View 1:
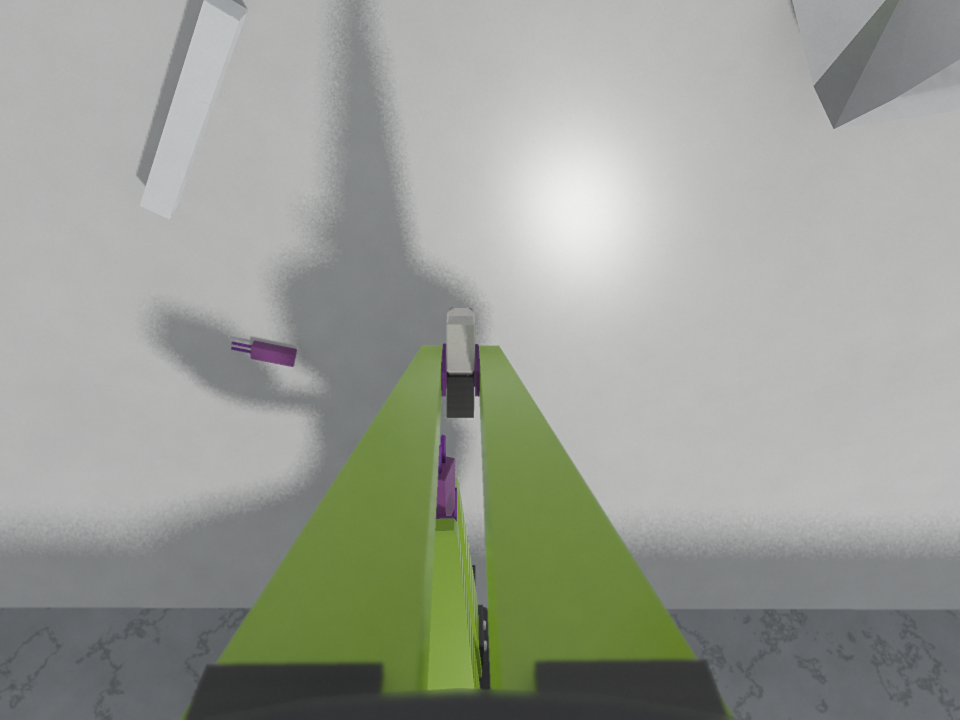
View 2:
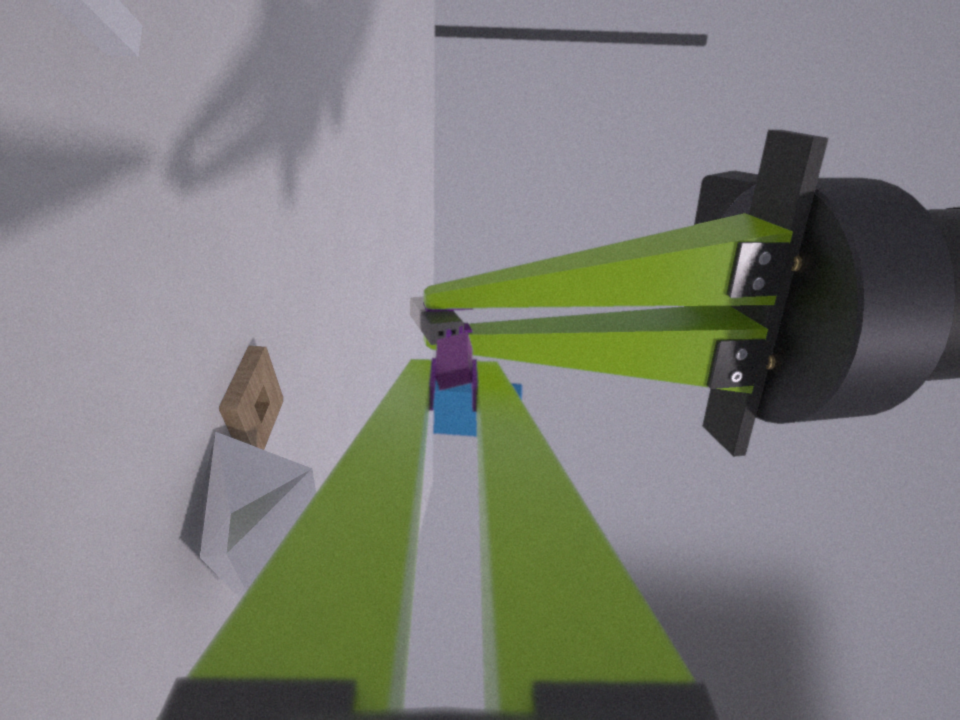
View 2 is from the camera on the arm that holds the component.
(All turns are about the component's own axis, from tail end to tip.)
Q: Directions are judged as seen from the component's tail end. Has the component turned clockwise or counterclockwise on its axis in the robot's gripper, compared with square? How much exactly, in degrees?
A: Counterclockwise, 17°
